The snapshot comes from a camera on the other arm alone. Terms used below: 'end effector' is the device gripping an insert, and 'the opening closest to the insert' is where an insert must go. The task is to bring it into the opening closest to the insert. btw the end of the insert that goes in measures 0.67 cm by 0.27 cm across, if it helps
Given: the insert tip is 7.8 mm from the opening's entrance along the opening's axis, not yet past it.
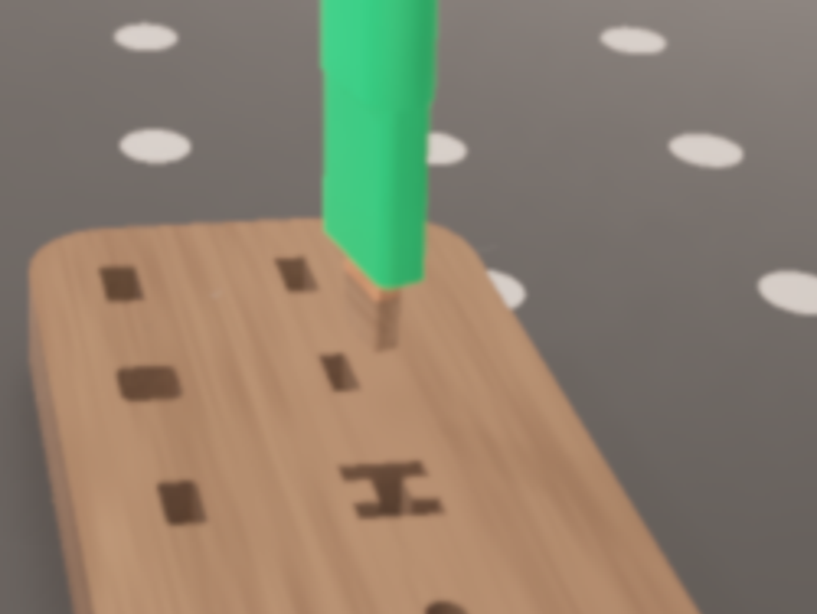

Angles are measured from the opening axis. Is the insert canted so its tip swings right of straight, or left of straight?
Right

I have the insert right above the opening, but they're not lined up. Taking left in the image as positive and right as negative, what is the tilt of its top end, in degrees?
2°

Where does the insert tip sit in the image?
(371, 334)

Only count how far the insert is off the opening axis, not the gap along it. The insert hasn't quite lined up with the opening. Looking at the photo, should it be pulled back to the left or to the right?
It should be pulled back to the left.

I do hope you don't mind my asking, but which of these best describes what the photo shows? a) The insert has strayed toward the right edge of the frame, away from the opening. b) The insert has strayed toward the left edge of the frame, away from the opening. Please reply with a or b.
a

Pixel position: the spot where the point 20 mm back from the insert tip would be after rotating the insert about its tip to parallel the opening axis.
(383, 152)

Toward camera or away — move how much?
4.9 mm away from the camera.

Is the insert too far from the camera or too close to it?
Too close to the camera, by 4.9 mm.

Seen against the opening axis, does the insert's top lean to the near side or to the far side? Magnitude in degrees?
1 degree to the near side

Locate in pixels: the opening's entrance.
(339, 372)

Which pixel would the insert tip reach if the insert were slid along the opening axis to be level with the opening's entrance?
(366, 401)

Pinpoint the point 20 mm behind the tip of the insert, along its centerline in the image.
(375, 153)
